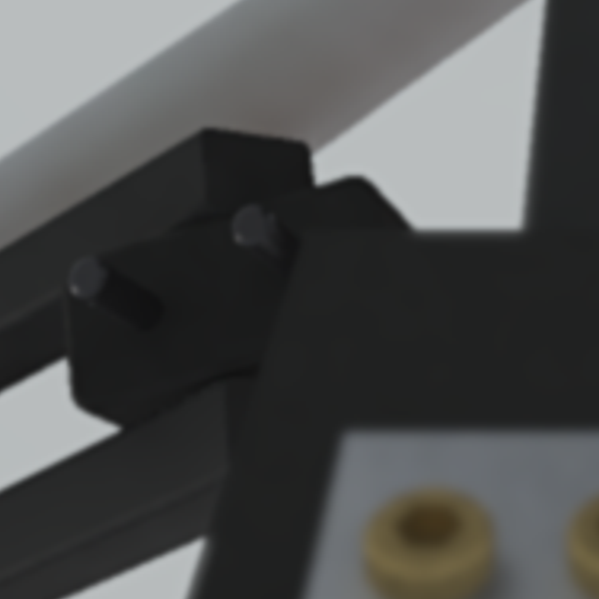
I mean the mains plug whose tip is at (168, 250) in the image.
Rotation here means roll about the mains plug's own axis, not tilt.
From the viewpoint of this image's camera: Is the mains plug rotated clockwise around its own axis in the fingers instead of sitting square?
no
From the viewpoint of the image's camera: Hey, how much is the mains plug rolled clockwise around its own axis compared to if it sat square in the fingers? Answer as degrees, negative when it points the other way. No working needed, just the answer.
-2.4
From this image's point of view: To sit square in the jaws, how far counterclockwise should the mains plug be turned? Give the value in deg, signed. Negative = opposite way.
-2.4
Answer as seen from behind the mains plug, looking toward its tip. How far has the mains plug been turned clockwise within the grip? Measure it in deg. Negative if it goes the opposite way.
2.4
